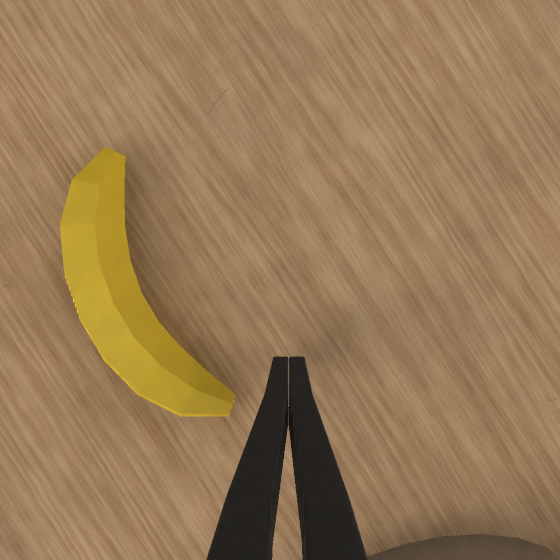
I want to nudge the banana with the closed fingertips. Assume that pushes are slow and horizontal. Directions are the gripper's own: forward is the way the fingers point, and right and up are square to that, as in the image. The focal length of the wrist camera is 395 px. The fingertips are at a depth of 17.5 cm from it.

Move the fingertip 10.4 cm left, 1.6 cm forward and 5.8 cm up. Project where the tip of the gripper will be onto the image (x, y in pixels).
[56, 235]

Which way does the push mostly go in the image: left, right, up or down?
left

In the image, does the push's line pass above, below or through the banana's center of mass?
Above it

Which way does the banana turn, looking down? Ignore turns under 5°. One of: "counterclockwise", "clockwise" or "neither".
counterclockwise
